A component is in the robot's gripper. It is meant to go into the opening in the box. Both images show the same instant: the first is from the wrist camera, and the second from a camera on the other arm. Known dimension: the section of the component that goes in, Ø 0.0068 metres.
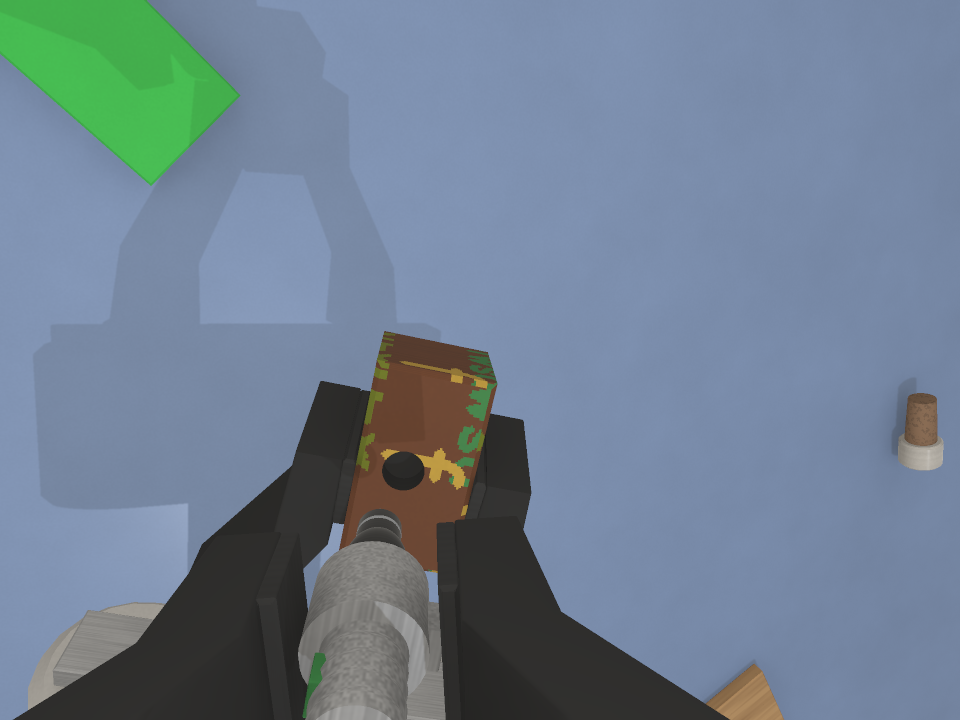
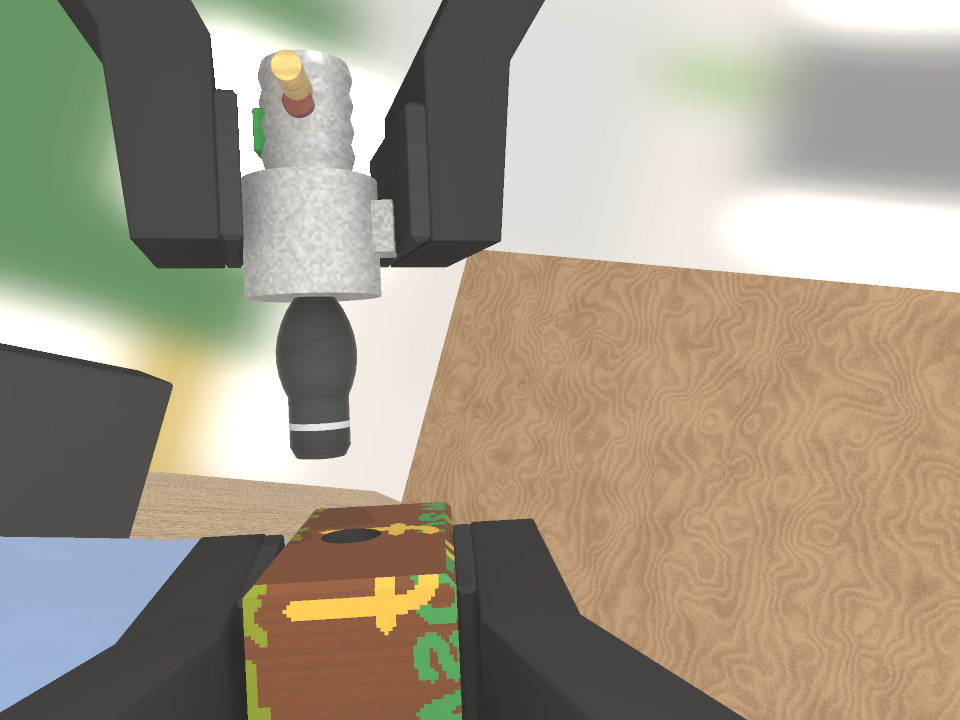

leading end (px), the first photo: x=380, y=524
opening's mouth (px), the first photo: x=403, y=471
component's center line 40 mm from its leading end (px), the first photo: x=357, y=713
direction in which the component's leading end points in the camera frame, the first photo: [-0.08, -0.28, 0.96]
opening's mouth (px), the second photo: x=351, y=535
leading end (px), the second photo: x=321, y=455
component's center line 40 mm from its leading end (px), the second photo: x=306, y=105
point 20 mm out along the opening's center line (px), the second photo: x=343, y=372
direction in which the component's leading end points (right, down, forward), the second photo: [0.04, 1.00, 0.02]
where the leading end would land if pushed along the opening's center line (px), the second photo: x=325, y=547
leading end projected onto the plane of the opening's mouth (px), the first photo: x=384, y=495

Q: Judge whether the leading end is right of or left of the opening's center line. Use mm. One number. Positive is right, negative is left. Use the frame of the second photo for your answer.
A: -3.1

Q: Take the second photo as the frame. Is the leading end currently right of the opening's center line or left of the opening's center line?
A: left

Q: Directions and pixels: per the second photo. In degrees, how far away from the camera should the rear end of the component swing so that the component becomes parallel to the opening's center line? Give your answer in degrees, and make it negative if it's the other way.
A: 1

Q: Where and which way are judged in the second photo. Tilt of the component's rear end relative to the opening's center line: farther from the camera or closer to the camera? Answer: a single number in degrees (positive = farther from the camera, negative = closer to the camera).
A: -1

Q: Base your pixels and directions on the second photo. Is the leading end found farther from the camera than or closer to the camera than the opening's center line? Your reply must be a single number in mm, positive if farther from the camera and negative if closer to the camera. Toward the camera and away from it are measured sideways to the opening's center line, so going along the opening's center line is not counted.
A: -4.6

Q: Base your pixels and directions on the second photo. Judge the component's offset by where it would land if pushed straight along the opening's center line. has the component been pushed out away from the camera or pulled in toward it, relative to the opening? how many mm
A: pulled in toward the camera, 4.6 mm
